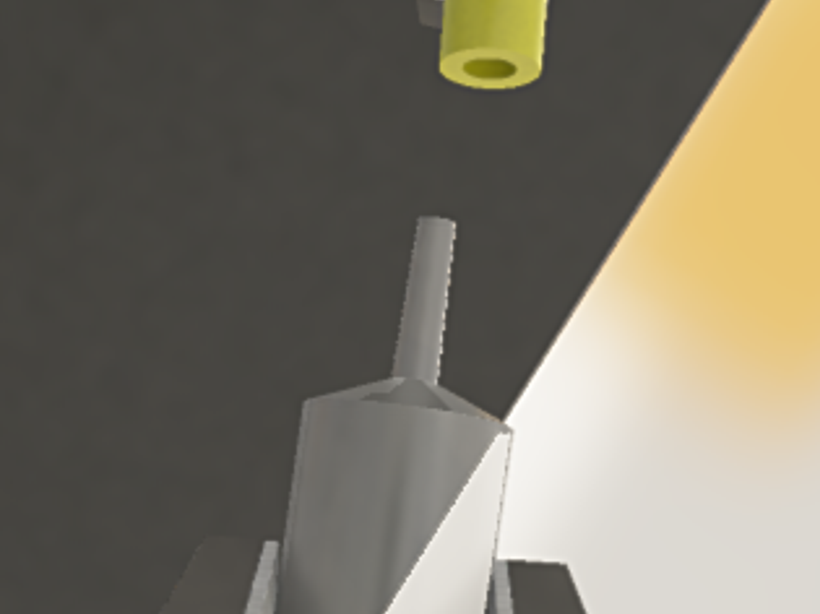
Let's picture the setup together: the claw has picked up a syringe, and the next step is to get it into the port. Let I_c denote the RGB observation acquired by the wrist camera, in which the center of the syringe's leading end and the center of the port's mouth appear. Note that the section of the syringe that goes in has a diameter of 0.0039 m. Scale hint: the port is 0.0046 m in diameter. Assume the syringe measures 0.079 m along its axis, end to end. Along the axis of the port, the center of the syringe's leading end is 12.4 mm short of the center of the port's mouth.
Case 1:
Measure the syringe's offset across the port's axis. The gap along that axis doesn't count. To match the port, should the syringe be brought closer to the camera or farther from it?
Closer
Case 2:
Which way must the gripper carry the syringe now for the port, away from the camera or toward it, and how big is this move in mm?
Toward the camera, 2.1 mm.
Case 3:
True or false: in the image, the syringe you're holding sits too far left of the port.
True
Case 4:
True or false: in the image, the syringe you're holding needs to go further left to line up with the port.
False
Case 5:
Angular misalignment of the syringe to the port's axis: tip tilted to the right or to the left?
Right
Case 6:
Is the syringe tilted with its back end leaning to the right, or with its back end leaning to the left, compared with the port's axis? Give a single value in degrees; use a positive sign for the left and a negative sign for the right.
4
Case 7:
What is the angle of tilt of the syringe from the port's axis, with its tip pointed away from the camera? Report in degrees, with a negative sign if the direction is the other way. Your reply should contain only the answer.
-3
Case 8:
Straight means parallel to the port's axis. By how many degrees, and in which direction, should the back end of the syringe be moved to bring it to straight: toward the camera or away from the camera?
3°, toward the camera
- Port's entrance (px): (489, 69)
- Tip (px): (436, 221)
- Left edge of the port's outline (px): (462, 67)
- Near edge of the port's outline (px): (491, 57)
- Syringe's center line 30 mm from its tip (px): (386, 574)
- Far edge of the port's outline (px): (488, 79)
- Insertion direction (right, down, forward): [0.08, -1.00, 0.03]
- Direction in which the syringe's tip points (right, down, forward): [0.14, -0.99, -0.02]
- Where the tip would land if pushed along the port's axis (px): (448, 76)
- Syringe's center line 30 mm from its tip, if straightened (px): (408, 577)
